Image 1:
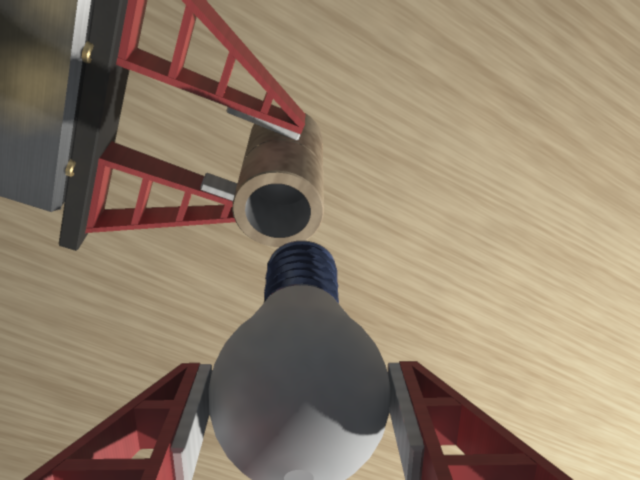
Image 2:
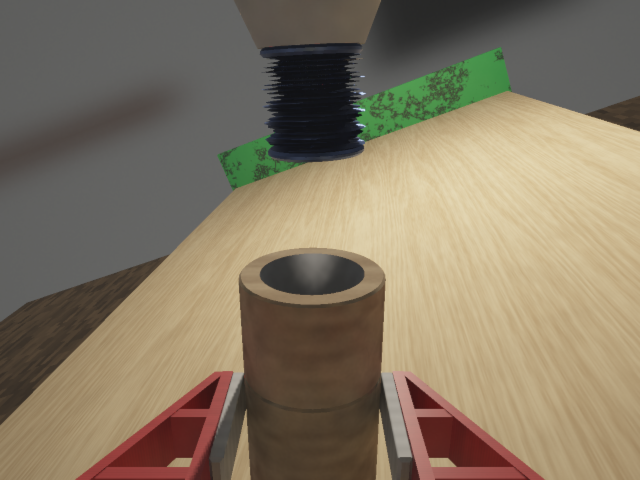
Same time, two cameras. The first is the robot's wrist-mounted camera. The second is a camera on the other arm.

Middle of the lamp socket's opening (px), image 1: (278, 211)
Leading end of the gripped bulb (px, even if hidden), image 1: (301, 267)
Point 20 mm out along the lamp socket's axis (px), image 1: (272, 259)
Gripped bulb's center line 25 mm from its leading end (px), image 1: (300, 344)
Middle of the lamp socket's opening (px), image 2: (312, 272)
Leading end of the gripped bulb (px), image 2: (316, 153)
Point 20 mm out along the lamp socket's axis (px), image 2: (311, 152)
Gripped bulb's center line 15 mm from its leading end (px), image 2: (311, 59)
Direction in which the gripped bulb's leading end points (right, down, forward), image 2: [0.05, 0.94, 0.33]
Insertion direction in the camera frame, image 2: [0.00, 0.94, 0.33]
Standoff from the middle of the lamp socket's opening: 19 mm
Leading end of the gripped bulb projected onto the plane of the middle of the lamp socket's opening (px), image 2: (316, 255)
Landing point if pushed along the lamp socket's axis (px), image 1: (303, 223)
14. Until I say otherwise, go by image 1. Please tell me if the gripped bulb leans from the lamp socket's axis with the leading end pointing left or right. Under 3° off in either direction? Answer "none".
none
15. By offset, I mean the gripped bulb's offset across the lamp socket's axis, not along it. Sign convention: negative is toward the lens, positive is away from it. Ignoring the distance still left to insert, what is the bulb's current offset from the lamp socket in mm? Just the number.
3
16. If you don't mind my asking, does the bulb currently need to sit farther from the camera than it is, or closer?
closer
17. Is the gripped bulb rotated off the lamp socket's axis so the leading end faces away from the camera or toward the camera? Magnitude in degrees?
Away, 2°
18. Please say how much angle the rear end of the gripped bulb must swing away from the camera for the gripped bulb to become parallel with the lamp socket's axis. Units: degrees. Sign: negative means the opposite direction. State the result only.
2
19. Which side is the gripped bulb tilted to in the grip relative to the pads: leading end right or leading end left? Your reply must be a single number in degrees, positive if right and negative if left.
0
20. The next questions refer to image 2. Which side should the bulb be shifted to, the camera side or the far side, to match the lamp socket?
The camera side, 8 mm.
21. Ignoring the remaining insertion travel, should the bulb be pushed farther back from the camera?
No.
